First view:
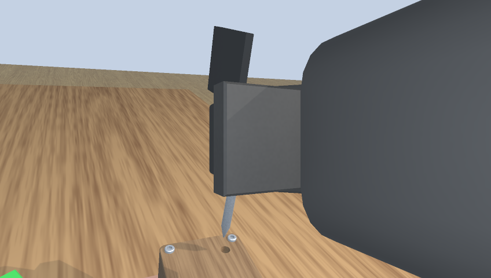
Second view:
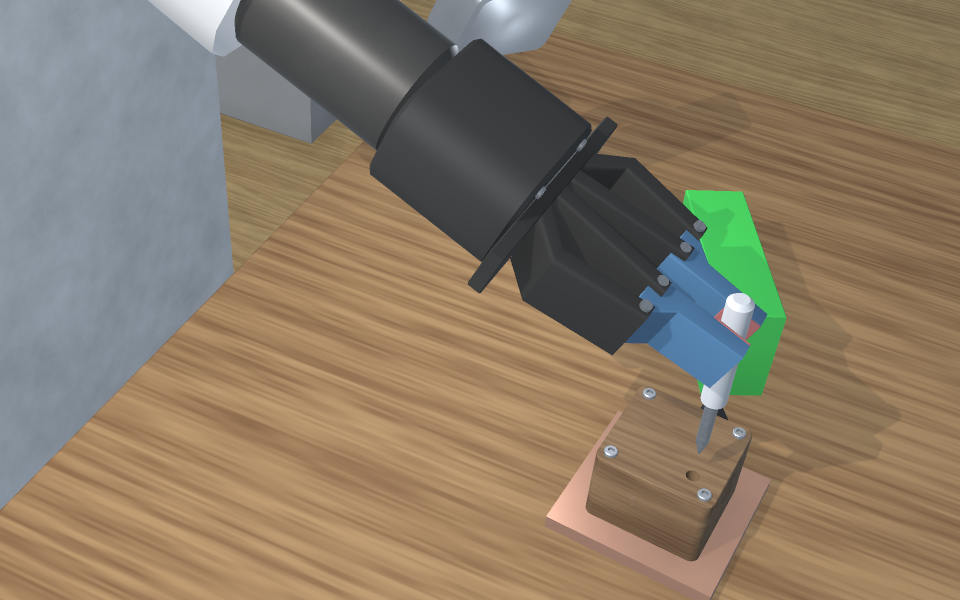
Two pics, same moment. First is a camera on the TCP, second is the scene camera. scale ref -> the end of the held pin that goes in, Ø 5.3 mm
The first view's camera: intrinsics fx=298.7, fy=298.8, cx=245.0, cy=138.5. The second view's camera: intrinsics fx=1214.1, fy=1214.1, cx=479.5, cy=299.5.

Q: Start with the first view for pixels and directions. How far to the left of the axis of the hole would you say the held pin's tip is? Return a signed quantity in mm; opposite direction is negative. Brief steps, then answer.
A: Lower end at [223, 237], hole at [225, 249]
Gap along the axis ≈ 10.8 mm
Pushed straight in, it lands at [221, 251]
Its miss has a component of 3.5 px left
Scale that way ≈ 1.63 px/mm
Offset = 3.5 / 1.63 = 2.1 mm
Answer: 2.1
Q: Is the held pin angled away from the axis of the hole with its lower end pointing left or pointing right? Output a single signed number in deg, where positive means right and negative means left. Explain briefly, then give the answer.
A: Lower end at [223, 237]
20 mm back along its center line: [228, 208]
If it were straight, that would be at [227, 209]
The difference has a component of 0.9 px right
At about 1.74 px/mm, that's 0.9 / 1.74 = 0.5 mm
Its tail end leans asin(0.5 / 20) = 1° that way, so its lower end points left
Answer: -1
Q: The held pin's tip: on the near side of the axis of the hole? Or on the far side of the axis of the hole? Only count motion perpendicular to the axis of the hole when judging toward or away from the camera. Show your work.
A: The first view: lower end at [223, 237], hole at [225, 249]
The second view: lower end at [698, 453], hole at [693, 475]
Let g be the gap along the axis, d the offset away from the first view's camera, and s the offset to the right in the first view
s ≈ -2.1 mm
In the first view it looks 6.8 mm out along the axis: 0.75 g + 0.66 d = 6.8
In the second view it looks 9.4 mm out along the axis: 0.67 g - 0.44 d - 0.59 s = 9.4
Solving: g = 10.8 mm, d = -2.0 mm
Answer: Near side
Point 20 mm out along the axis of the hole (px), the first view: [229, 222]
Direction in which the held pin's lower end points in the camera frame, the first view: [-0.18, 0.92, 0.34]
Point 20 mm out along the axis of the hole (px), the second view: [702, 443]
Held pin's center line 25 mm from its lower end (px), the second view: [710, 412]
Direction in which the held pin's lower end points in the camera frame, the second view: [-0.06, 0.73, 0.68]
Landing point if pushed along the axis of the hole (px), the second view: [693, 470]
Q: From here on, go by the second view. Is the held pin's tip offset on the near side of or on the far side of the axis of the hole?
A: Far side
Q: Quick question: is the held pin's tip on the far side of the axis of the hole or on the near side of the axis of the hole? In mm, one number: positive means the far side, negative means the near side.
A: 2.9
